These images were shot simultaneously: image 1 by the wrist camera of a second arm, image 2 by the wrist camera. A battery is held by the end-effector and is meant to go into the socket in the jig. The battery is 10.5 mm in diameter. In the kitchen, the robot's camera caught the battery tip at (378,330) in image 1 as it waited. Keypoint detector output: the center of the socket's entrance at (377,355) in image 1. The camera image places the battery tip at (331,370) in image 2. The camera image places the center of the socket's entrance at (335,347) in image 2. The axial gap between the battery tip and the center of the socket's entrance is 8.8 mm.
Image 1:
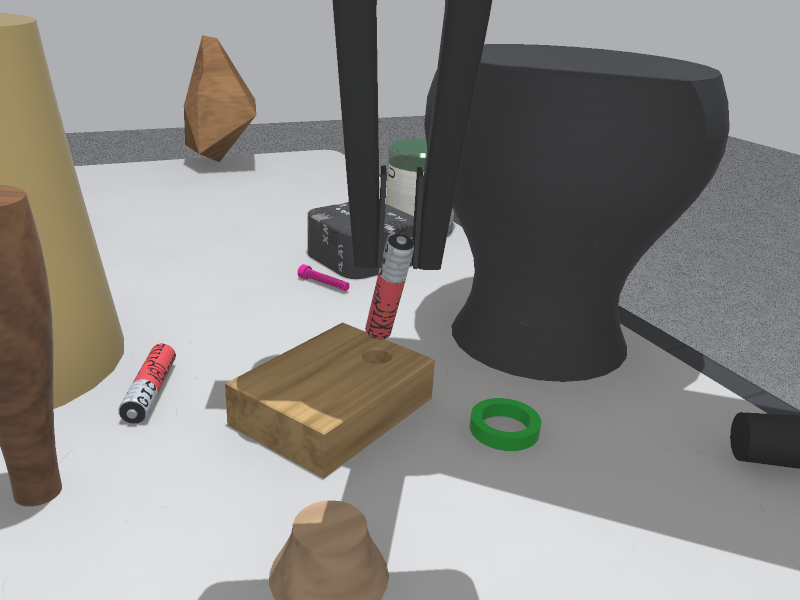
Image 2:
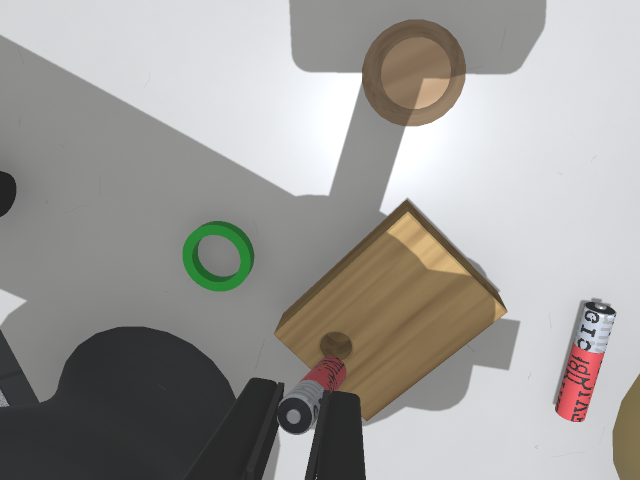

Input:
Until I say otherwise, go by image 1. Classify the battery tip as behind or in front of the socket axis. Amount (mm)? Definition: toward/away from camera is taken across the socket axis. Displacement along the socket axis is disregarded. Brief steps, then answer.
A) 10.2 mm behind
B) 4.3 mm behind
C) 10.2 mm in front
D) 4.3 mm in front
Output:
Image 1: tip at (378,330), socket at (377,355)
Image 2: tip at (331,370), socket at (335,347)
Let g be the gap along the axis, d the offset away from image 1's camera, and s the offset to the right in image 1
s ≈ -0.1 mm
In image 1 it looks 9.7 mm out along the axis: 0.87 g + 0.49 d = 9.7
In image 2 it looks 8.0 mm out along the axis: 0.49 g + 0.87 d + 0.04 s = 8.0
Solving: g = 8.7 mm, d = 4.3 mm
Answer: B
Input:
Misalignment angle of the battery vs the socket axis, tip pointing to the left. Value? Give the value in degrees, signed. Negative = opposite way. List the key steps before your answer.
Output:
Tip at (378,330)
30 mm back along its center line: (393,272)
If it were straight, that would be at (381,260)
The difference has a component of 12.4 px to the right
At about 2.66 px/mm, that's 12.4 / 2.66 = 4.7 mm
Its tail end leans asin(4.7 / 30) = 9° that way, so its tip points to the left
Answer: 9
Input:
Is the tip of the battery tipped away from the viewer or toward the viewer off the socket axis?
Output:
away
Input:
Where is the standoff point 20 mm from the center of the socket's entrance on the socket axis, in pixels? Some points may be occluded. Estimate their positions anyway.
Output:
(379,310)
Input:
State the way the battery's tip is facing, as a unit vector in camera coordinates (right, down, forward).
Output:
[-0.21, 0.76, 0.62]
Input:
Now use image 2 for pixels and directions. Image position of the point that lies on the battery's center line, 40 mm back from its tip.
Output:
(298,410)
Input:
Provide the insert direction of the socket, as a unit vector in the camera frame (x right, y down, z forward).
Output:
[0.14, -0.28, 0.95]
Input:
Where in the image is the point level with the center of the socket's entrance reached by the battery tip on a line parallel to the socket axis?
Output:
(334,358)
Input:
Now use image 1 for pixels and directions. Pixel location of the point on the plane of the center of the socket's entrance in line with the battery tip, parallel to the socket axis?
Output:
(377,350)
